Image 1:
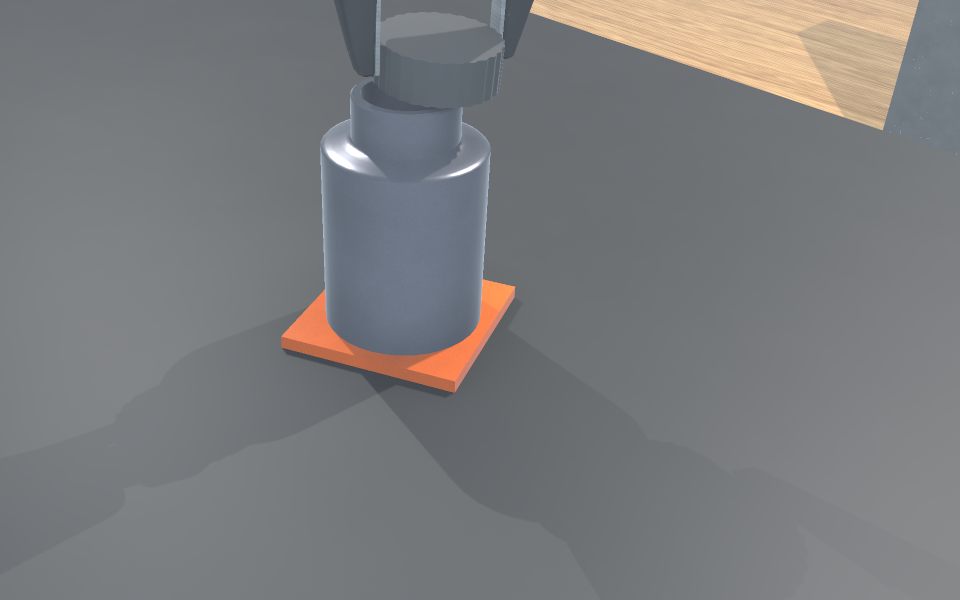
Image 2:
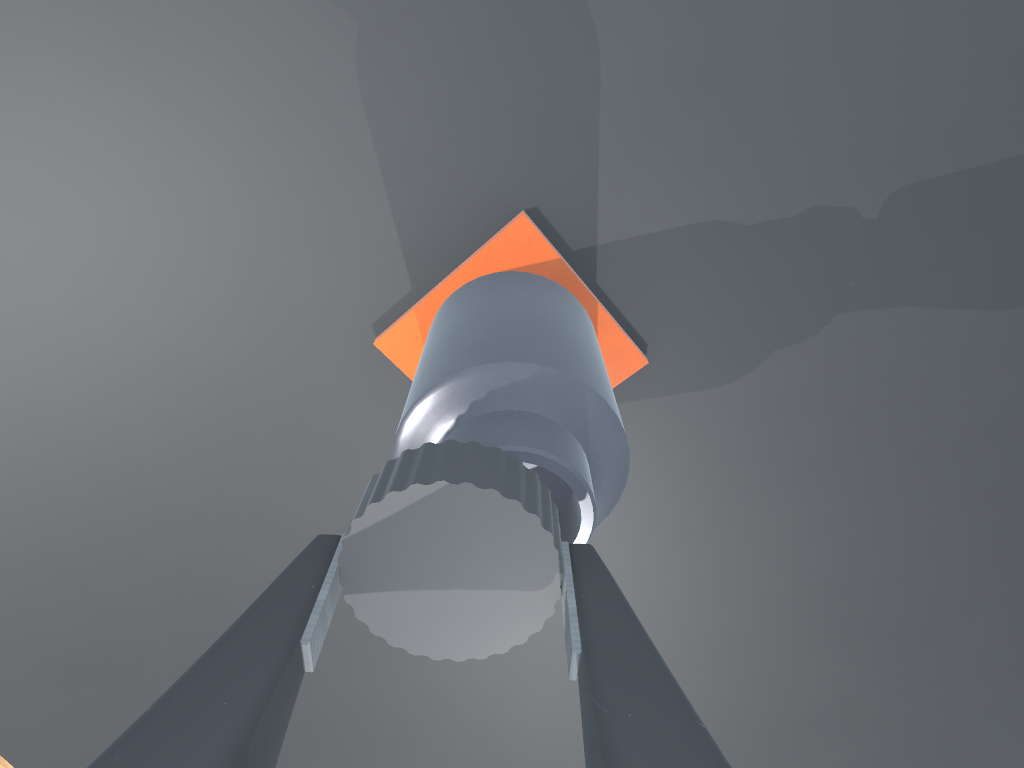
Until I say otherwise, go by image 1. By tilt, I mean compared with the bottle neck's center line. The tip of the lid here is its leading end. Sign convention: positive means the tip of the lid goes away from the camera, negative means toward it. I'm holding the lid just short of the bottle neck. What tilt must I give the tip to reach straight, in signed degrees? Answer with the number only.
-4

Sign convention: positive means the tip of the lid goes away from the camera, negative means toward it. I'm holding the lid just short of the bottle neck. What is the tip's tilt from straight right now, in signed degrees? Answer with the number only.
4

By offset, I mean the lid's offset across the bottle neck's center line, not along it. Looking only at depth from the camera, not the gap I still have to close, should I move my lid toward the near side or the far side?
Toward the near side.

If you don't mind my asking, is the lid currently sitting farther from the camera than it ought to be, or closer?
farther

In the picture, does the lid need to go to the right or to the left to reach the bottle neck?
It needs to go to the left.

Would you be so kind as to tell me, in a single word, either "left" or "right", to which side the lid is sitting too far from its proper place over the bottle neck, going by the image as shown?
right

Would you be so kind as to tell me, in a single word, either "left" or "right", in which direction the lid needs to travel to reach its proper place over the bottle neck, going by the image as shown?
left

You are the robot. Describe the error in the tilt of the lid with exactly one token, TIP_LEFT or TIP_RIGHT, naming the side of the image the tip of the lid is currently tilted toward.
TIP_LEFT
